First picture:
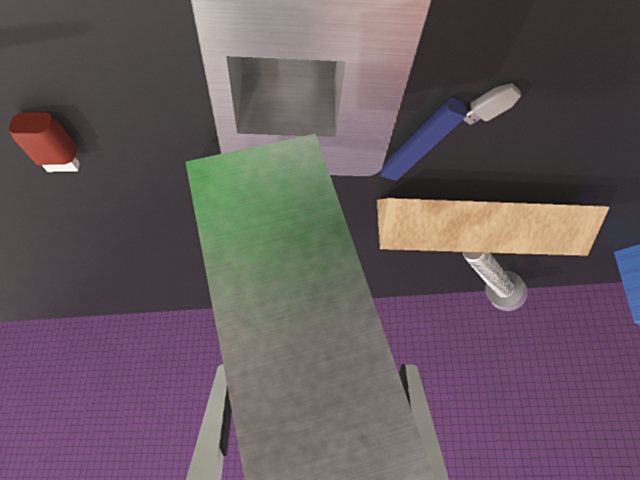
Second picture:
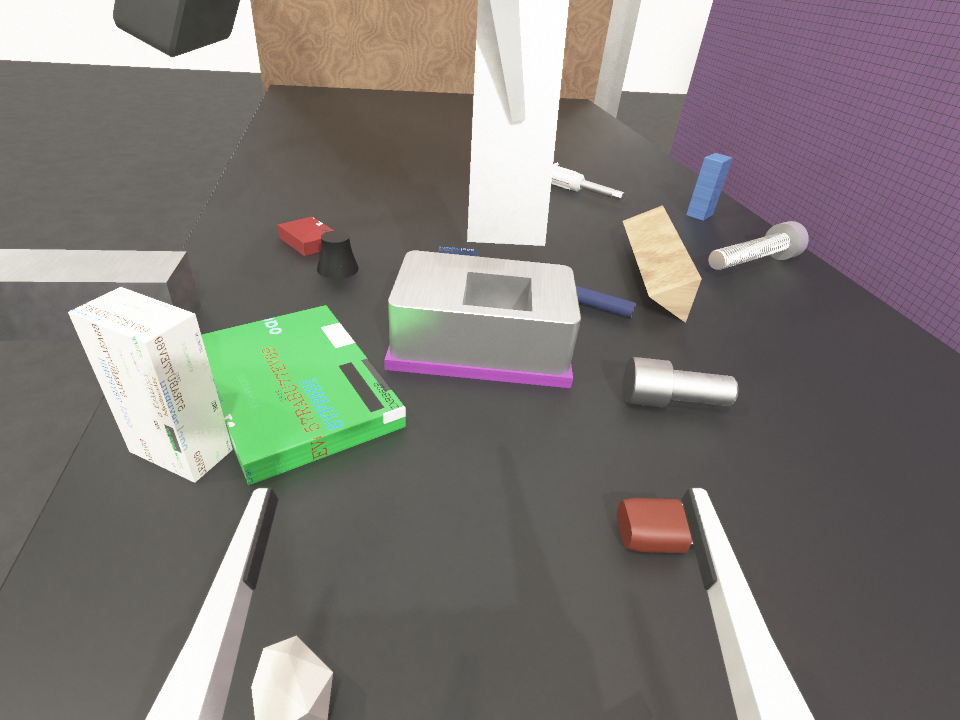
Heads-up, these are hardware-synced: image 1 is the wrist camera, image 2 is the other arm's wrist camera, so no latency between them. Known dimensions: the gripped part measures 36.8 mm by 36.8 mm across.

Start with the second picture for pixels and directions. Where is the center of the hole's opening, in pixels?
(498, 290)
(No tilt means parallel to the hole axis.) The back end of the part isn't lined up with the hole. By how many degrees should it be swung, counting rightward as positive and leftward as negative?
+3°
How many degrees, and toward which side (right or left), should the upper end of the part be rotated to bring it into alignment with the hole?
3° to the right
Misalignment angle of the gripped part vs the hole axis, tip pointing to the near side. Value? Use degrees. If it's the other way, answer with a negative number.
15
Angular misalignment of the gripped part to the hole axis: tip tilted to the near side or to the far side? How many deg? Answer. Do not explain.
15° to the near side
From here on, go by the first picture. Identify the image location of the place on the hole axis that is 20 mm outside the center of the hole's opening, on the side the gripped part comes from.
(284, 148)
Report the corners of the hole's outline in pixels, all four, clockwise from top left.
(226, 56), (345, 61), (335, 137), (237, 133)
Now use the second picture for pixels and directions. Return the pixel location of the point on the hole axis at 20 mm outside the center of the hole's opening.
(502, 257)
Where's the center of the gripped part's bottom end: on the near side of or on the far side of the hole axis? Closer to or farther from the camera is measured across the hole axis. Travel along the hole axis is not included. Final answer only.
near side
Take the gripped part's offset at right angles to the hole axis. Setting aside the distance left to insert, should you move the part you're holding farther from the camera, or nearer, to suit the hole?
Farther
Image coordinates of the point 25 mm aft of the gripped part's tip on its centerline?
(507, 185)
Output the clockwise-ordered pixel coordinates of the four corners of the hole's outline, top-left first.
(467, 271), (531, 278), (532, 311), (462, 304)
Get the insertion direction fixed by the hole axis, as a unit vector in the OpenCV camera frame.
[-0.08, 0.80, 0.60]
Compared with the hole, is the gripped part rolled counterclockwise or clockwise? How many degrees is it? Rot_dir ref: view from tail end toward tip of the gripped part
3° counterclockwise
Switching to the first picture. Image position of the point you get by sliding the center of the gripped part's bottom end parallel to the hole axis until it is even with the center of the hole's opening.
(264, 99)
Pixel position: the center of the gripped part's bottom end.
(258, 185)
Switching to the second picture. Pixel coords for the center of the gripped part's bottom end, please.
(504, 237)
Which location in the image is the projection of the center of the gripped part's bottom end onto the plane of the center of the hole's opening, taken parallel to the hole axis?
(497, 297)
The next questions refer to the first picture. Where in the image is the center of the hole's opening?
(286, 100)
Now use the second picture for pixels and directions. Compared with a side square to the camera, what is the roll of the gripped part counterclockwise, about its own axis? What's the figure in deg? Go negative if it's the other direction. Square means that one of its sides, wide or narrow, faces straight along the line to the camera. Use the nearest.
4
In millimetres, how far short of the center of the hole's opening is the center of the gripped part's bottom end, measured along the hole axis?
34.8 mm
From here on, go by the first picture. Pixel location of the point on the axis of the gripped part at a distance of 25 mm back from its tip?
(277, 254)
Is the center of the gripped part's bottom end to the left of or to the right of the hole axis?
left
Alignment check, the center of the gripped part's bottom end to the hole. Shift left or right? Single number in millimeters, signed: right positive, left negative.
7.6
